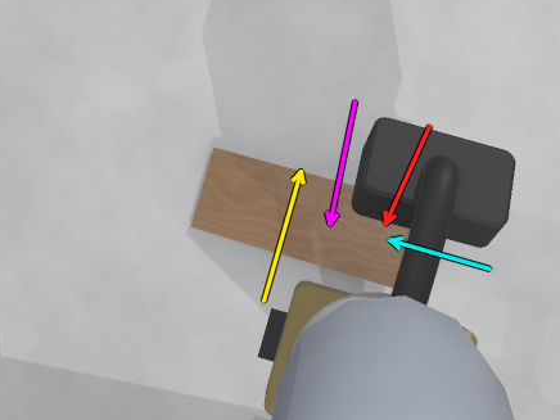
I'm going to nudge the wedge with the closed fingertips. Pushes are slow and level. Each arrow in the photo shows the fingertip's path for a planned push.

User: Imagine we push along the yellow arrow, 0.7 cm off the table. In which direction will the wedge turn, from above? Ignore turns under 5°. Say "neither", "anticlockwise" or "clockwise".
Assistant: clockwise

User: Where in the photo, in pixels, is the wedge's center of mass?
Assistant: [329, 223]

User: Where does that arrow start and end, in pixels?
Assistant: From [264, 301] to [301, 171]
